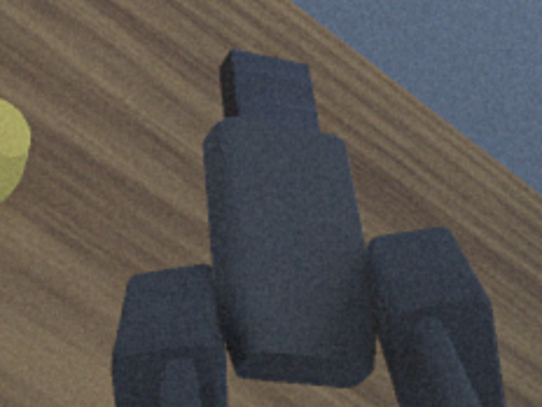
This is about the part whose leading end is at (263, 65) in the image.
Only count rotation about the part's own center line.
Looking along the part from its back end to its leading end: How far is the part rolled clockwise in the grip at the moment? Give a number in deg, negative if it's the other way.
29

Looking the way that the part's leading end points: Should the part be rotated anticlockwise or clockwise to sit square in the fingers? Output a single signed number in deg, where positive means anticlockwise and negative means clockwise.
29
